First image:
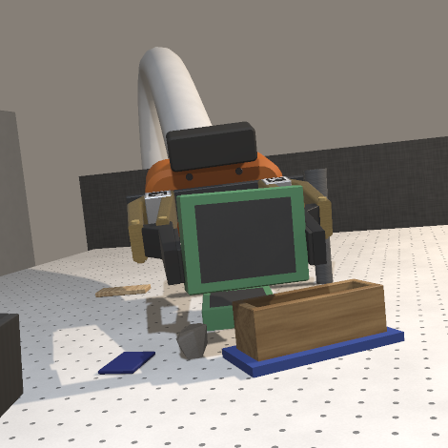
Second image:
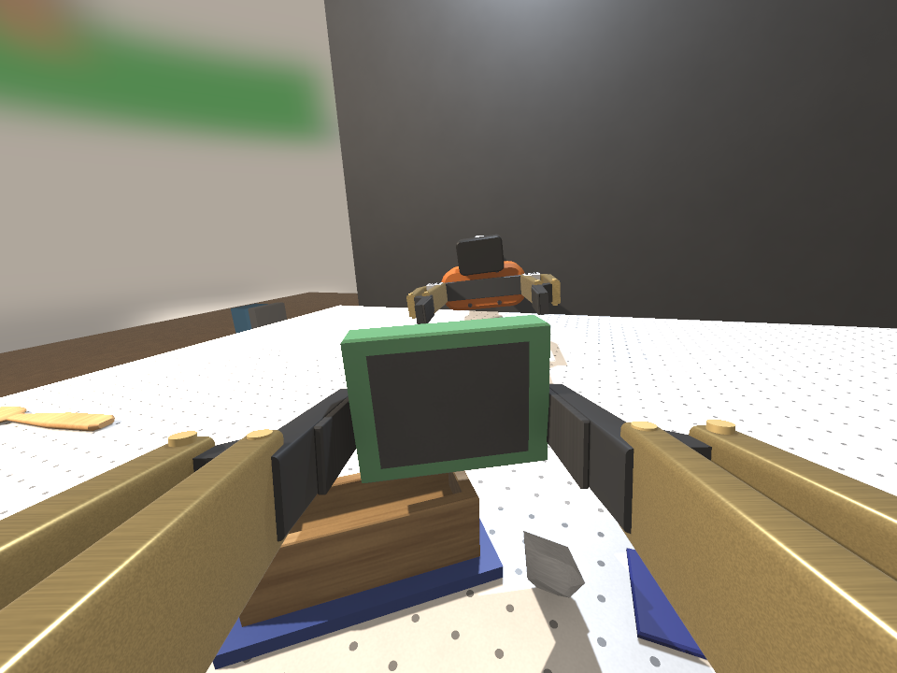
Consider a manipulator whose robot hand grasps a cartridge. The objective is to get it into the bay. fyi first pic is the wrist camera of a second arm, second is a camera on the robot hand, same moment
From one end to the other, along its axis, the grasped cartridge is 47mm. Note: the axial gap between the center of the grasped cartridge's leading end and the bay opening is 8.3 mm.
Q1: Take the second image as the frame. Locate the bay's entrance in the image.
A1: (361, 496)
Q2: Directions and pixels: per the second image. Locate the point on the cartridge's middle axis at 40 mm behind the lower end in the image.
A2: (447, 348)
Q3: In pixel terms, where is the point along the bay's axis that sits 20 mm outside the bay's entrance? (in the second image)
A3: (354, 442)
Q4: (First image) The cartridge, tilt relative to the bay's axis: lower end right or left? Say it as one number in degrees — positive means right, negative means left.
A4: -1
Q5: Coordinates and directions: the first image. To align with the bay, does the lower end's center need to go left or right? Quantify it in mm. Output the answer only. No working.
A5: right, 29.8 mm
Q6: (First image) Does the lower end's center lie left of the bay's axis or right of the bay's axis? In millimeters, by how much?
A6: left, 29.8 mm
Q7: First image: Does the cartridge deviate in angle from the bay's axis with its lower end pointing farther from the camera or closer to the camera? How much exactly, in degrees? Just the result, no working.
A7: 0°
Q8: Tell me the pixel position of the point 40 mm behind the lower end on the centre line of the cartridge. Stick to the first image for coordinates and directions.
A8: (240, 204)
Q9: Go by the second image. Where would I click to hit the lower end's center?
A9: (454, 461)
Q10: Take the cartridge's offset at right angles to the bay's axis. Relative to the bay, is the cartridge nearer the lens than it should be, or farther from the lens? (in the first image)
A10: Nearer
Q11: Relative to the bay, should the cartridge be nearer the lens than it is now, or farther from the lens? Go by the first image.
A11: Farther
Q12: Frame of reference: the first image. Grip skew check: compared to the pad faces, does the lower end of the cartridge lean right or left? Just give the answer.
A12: left
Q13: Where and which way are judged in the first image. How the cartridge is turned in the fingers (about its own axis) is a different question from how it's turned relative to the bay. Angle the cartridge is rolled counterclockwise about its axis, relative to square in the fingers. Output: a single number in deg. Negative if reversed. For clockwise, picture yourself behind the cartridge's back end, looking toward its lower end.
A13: 6
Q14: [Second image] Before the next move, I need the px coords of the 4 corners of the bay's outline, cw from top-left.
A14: (259, 500), (447, 460), (462, 491), (245, 543)
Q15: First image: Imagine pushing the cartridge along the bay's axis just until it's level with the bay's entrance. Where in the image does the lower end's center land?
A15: (248, 302)
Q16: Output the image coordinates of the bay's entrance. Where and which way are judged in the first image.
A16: (308, 293)
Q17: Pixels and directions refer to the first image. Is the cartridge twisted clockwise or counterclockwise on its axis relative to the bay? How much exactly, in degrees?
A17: clockwise, 10°
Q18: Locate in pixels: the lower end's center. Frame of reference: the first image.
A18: (247, 286)
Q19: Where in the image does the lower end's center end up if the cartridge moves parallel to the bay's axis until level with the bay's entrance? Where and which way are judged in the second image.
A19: (455, 481)
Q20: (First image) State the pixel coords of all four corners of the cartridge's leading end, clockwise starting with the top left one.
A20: (186, 291), (299, 277), (307, 280), (190, 295)
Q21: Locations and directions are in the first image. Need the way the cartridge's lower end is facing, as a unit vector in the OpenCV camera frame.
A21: [0.08, 0.99, 0.09]
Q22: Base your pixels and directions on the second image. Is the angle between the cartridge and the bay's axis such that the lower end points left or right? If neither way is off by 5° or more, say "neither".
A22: neither
